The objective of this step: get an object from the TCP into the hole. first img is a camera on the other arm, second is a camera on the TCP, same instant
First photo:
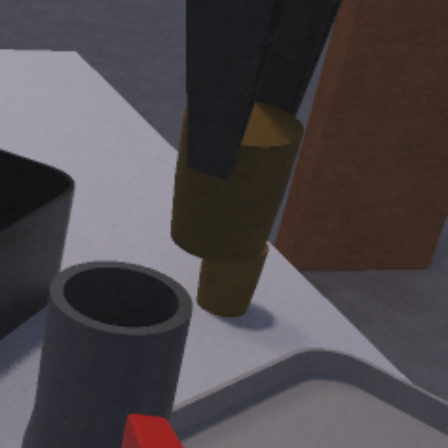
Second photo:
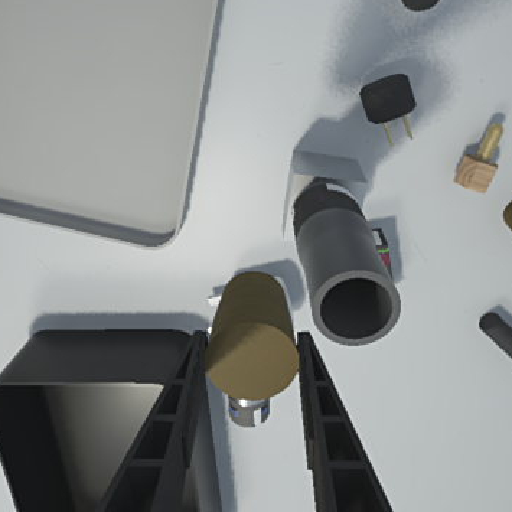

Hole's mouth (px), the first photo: (120, 296)
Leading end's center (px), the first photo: (216, 239)
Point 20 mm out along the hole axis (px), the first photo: (132, 224)
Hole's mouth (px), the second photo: (356, 309)
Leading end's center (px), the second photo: (253, 298)
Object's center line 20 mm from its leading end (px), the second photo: (252, 332)
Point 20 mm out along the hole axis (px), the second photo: (367, 344)
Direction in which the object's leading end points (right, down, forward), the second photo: [0.01, -0.29, 0.96]
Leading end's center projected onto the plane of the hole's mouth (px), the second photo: (253, 295)
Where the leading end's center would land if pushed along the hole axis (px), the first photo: (215, 245)
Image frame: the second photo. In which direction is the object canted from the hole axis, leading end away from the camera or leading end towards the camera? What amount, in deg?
1° away
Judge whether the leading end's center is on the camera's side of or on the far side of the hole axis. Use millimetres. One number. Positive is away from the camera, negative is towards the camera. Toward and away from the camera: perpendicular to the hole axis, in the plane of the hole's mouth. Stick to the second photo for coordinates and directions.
-12.1
